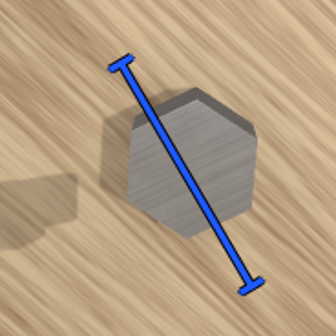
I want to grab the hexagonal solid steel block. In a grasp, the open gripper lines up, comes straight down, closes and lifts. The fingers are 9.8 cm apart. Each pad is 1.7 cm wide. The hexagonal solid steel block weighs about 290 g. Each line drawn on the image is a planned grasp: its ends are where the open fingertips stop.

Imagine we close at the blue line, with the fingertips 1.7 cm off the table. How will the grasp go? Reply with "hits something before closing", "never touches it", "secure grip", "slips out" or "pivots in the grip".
secure grip
